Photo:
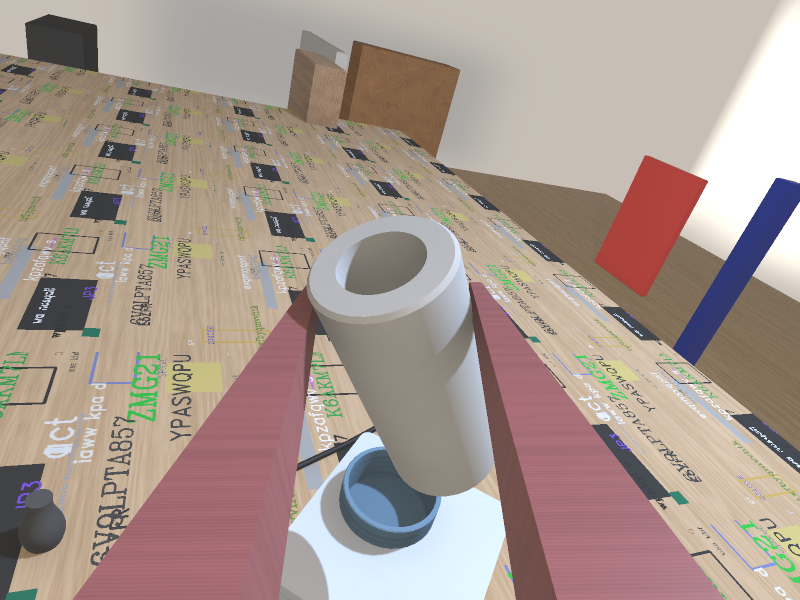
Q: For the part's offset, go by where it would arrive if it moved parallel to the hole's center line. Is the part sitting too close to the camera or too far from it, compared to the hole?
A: Too close
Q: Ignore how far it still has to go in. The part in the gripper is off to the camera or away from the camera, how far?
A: To the camera, 14.3 mm.
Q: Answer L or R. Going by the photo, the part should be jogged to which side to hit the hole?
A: L
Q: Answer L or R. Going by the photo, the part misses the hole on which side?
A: R
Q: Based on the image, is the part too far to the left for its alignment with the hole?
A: No
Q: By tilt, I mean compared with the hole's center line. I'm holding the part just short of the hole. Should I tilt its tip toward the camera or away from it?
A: Toward the camera.
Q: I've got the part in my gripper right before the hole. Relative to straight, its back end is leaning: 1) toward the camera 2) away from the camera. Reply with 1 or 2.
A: 1
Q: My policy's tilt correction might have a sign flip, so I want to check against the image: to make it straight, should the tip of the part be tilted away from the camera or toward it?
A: The tip should be tilted toward the camera.
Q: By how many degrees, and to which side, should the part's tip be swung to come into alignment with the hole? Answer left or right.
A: 21 degrees, left
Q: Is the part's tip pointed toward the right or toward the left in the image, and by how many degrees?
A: Toward the right, 21°
